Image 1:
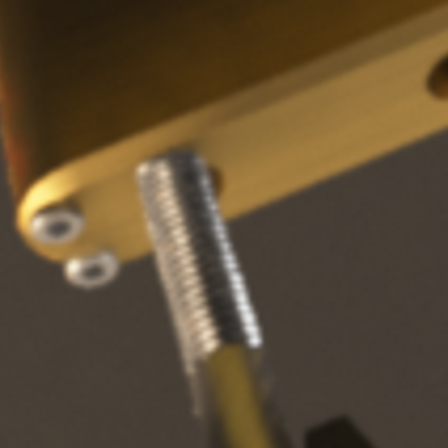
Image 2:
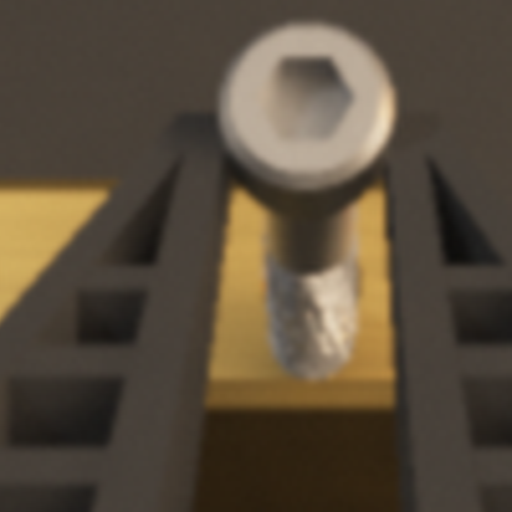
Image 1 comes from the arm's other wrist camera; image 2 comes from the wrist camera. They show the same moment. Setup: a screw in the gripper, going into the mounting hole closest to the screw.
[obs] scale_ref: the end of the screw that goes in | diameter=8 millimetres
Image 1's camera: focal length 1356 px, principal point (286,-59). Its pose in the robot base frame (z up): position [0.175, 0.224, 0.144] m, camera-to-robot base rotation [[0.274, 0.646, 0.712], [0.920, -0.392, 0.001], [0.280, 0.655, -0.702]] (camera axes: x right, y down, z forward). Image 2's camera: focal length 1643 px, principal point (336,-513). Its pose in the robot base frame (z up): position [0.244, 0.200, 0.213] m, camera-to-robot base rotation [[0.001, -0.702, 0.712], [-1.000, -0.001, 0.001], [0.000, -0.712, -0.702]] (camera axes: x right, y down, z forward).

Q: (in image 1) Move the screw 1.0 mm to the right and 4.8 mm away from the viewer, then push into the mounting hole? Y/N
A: Yes. It's already straight, so go ahead.
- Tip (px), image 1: (170,170)
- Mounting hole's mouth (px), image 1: (185,191)
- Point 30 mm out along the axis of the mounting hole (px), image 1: (254,426)
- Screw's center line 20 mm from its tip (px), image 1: (213,321)
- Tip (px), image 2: (312,336)
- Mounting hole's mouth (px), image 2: (311,281)
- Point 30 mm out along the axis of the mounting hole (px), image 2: (308,144)
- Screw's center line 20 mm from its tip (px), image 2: (310,252)
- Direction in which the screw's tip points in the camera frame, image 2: [0.00, 0.71, 0.70]
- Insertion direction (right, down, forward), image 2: [0.00, 0.71, 0.70]
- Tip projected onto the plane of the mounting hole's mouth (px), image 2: (312,336)
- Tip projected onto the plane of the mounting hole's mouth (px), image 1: (170,169)
